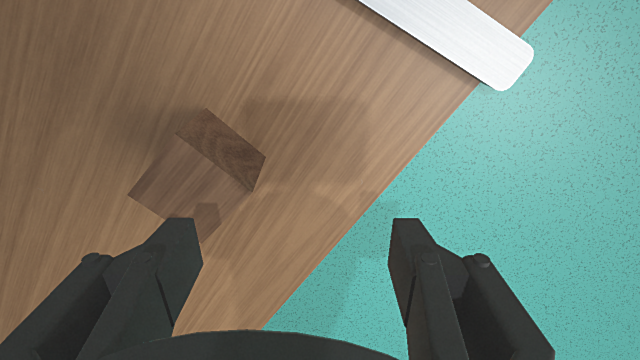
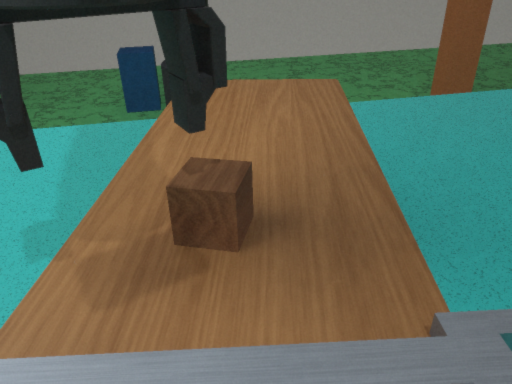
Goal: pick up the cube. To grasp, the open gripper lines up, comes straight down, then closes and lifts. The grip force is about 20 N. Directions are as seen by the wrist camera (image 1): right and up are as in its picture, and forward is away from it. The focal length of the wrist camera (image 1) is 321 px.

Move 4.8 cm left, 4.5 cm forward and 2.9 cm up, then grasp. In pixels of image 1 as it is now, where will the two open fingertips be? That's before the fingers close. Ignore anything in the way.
(138, 169) and (277, 169)

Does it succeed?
Yes
